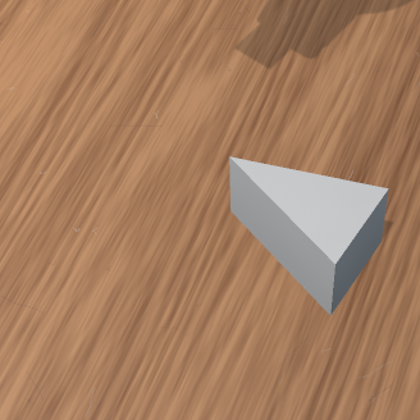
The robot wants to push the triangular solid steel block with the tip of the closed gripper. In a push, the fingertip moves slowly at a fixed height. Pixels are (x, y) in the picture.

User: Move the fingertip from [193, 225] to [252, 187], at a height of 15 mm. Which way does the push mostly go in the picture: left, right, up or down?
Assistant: right

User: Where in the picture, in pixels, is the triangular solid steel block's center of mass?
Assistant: [315, 229]

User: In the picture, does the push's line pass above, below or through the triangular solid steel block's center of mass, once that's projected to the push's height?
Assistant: Above it

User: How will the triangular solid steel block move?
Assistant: It slides, and turns clockwise by about 25° (seen from above).
